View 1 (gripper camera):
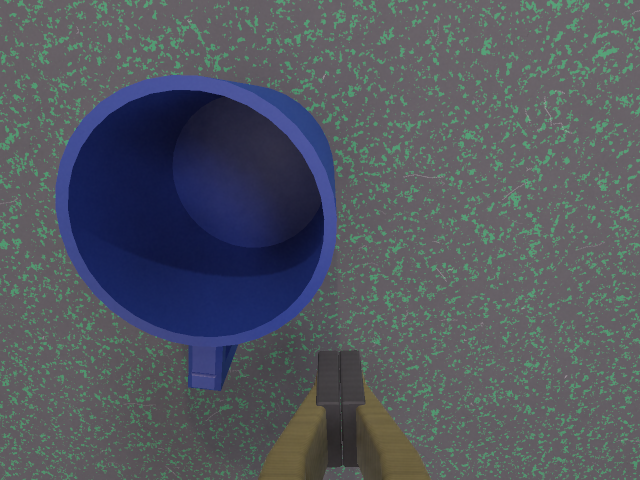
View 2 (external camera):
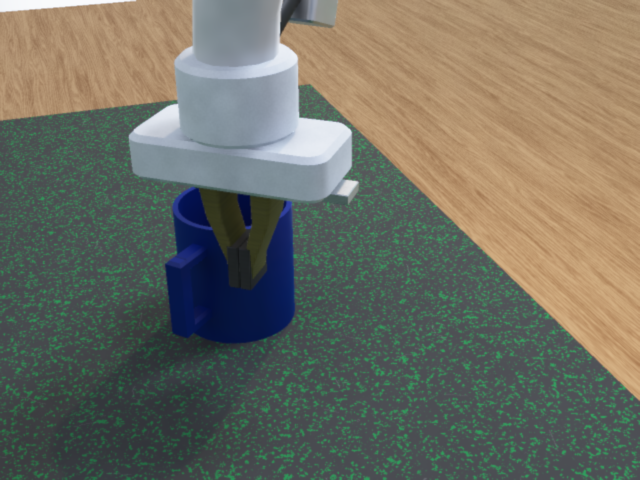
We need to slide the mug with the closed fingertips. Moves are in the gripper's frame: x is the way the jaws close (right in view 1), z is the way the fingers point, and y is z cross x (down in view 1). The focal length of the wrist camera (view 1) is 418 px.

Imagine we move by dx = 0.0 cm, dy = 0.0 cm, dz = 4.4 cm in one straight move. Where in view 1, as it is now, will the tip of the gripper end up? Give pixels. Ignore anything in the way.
(337, 318)

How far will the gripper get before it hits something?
All the way
